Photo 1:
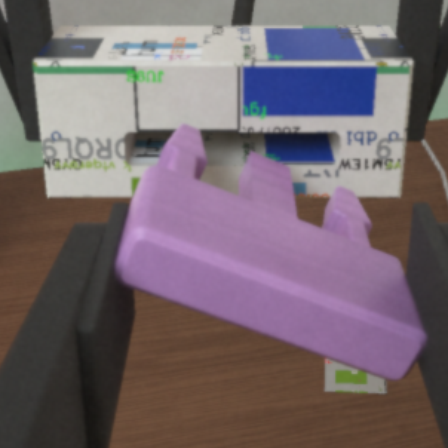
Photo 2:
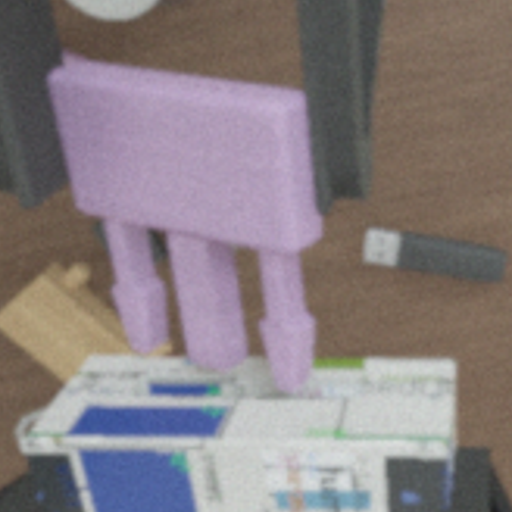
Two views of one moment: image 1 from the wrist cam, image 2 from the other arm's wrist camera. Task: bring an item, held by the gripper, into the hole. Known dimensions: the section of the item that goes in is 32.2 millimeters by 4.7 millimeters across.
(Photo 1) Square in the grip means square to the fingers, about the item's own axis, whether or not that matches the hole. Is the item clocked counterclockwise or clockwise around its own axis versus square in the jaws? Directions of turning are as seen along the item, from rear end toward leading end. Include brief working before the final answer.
Across its leading end, its midline runs from (175, 136) to (349, 205)
Square in the fingers, that would run from (169, 171) to (359, 171)
So it's rolled about 23° clockwise
Answer: clockwise
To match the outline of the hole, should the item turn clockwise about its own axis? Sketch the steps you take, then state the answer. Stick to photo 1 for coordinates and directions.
Across its leading end, its midline runs from (175, 136) to (349, 205)
Matched to the hole, that would run from (169, 171) to (359, 171)
So it's rolled about 23° clockwise
Answer: no
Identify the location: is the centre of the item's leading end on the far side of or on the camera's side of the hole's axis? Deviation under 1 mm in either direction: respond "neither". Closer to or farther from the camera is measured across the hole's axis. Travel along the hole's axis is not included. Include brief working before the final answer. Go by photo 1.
Photo 1: leading end at (264, 171), hole at (232, 149)
Photo 2: leading end at (219, 362), hole at (250, 386)
Let g be the gap along the axis, d the offset away from photo 1's camera, and s the offset to the right in photo 1
s ≈ 4.7 mm
In photo 1 it looks 3.3 mm out along the axis: 0.36 g + 0.93 d - 0.05 s = 3.3
In photo 2 it looks 4.1 mm out along the axis: 0.85 g + 0.5 d + 0.14 s = 4.1
Solving: g = 2.3 mm, d = 2.9 mm
Answer: far side
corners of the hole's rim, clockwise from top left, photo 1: (123, 131), (341, 131), (339, 166), (125, 166)
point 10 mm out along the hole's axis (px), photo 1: (231, 174)
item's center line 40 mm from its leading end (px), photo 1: (274, 309)
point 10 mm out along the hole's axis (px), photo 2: (241, 325)
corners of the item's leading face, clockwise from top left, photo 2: (130, 349), (152, 334), (313, 376), (293, 392)
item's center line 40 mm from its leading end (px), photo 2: (174, 86)
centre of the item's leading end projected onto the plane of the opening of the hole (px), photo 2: (221, 375)
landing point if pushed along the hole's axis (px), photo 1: (263, 165)
